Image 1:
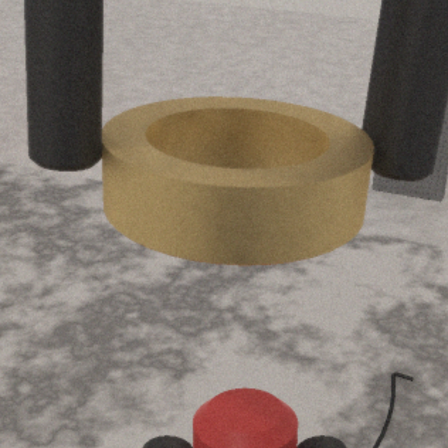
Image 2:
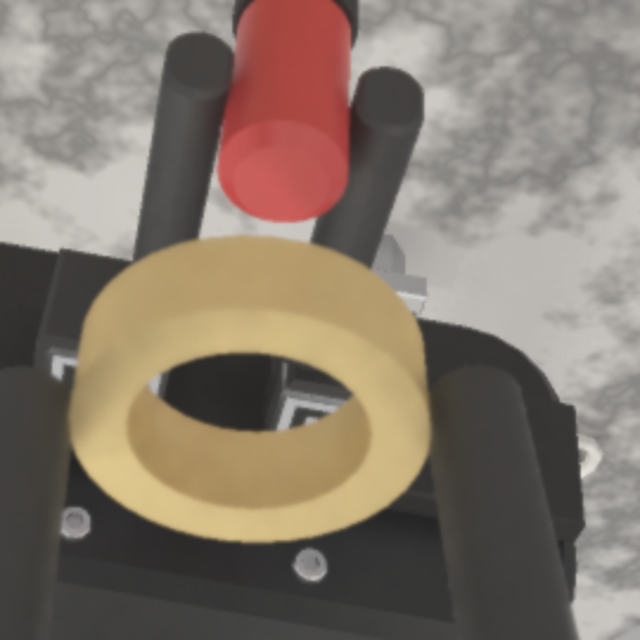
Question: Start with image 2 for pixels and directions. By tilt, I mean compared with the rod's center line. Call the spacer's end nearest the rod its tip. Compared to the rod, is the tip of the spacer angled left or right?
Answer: Left.

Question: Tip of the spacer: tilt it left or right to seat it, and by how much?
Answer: Right by 2°

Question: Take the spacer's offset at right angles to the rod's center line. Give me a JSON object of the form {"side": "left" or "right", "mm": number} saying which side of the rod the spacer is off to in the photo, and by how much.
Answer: {"side": "left", "mm": 1}

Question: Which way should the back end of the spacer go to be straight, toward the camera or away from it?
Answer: Toward the camera, by 2°.

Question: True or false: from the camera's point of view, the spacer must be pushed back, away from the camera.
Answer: True

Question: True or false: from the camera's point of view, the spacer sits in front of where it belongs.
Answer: True

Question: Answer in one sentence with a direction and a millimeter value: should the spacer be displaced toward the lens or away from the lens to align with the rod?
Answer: It should be displaced 2 mm away from the lens.
